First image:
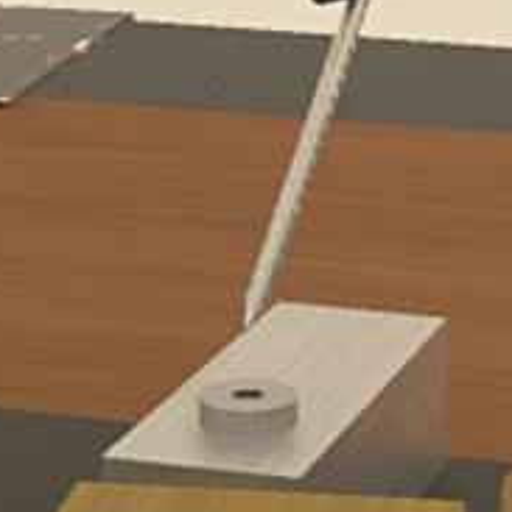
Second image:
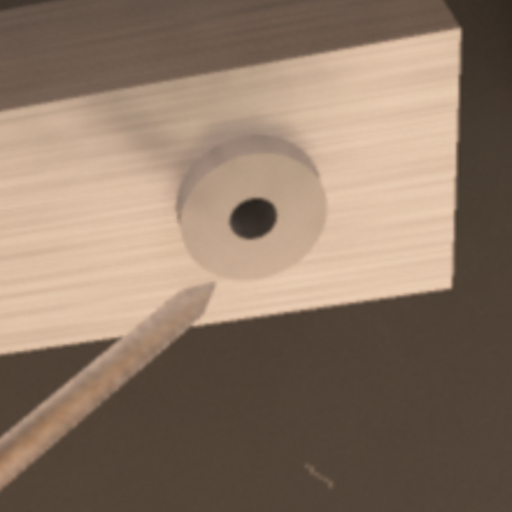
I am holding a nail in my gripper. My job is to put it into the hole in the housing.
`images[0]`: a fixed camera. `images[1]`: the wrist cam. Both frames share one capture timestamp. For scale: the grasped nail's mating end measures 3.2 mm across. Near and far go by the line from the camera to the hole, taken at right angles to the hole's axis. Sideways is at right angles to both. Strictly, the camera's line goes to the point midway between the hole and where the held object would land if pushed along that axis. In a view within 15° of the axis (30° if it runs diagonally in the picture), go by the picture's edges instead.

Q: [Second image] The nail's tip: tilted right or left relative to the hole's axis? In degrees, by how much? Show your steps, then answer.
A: Tip at (213, 284)
30 mm back along its center line: (48, 423)
If it were straight, that would be at (258, 475)
The difference has a component of 190.2 px left
At about 12.29 px/mm, that's 190.2 / 12.29 = 15.5 mm
Its rear end leans asin(15.5 / 30) = 31° that way, so its tip points right
So: 31° right

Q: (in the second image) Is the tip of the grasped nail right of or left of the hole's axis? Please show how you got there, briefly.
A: Tip at (213, 284), hole at (253, 218)
Gap along the axis ≈ 7.5 mm
Pushed straight in, it lands at (204, 244)
Its miss has a component of 53.5 px left
Scale that way ≈ 10.51 px/mm
Offset = 53.5 / 10.51 = 5.1 mm
So: left

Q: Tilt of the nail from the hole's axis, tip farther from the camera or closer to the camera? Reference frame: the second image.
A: farther

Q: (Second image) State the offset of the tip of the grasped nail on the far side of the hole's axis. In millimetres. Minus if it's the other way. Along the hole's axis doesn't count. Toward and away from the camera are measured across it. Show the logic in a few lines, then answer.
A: The second image: tip at (213, 284), hole at (253, 218)
The first image: tip at (245, 333), hole at (248, 394)
Let g be the gap along the axis, d the offset away from the second image's camera, and s the offset to the right in the second image
s ≈ -5.1 mm
In the second image it looks 4.8 mm out along the axis: 0.51 g + 0.86 d + 0.03 s = 4.8
In the first image it looks 8.8 mm out along the axis: 0.94 g + 0.06 d - 0.33 s = 8.8
Solving: g = 7.5 mm, d = 1.3 mm
So: +1.3

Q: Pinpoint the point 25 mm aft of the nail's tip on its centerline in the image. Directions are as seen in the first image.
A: (299, 174)

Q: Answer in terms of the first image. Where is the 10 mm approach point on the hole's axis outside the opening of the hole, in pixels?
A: (247, 328)

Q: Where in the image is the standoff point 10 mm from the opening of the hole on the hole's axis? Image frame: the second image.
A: (268, 270)

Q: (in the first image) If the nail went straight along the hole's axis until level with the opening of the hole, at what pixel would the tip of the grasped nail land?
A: (245, 382)

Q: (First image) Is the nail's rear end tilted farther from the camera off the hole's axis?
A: yes

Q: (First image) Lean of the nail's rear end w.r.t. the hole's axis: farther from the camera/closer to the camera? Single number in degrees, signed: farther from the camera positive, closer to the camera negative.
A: +29

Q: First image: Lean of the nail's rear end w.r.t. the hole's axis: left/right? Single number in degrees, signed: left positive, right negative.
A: -19

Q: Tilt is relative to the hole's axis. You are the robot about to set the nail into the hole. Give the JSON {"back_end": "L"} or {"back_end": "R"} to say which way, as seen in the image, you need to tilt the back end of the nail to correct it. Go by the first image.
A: {"back_end": "L"}
